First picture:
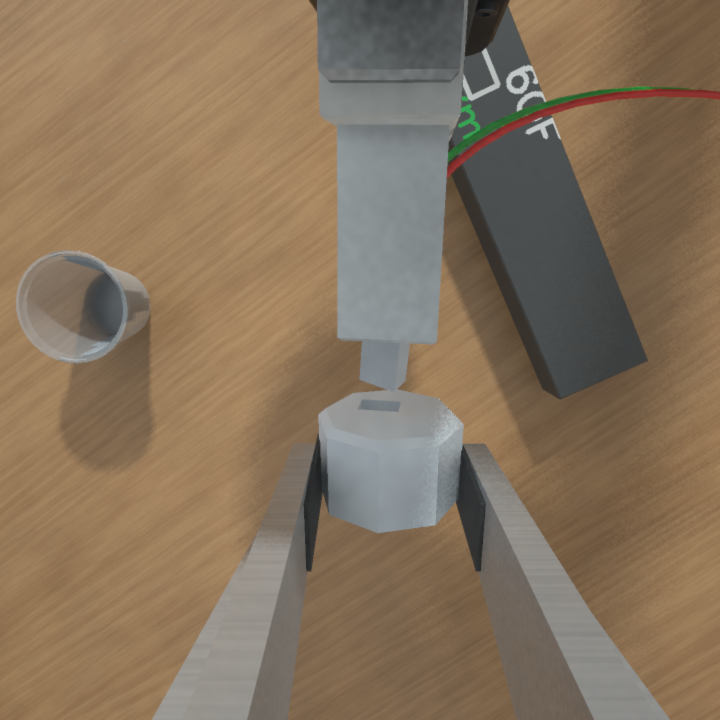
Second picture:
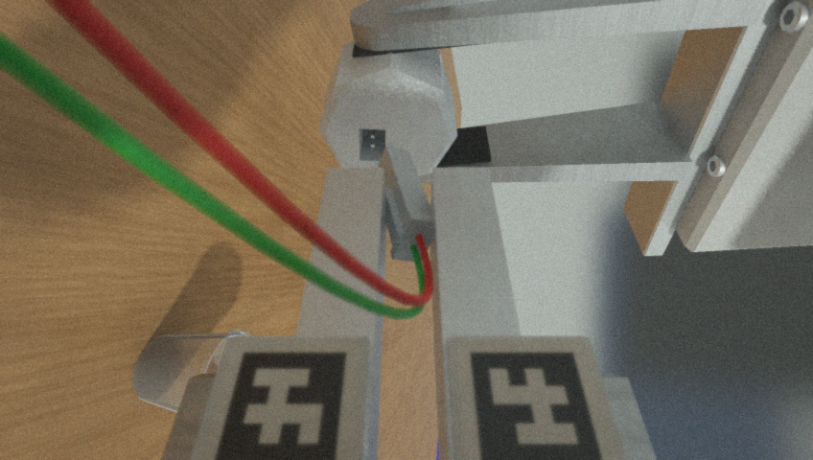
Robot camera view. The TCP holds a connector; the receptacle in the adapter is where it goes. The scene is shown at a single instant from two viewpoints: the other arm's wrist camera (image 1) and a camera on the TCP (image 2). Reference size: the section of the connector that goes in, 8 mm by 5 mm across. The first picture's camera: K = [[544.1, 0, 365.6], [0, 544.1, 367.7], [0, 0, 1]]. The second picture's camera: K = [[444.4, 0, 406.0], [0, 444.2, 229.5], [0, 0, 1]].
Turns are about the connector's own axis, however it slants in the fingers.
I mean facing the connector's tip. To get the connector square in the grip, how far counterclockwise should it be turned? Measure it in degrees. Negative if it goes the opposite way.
-21

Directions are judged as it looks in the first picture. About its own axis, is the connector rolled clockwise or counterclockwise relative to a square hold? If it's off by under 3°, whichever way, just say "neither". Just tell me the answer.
clockwise

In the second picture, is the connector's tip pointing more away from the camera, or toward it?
away

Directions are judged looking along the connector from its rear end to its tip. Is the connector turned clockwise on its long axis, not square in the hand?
yes

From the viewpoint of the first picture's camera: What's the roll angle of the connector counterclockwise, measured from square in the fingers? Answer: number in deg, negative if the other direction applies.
-21
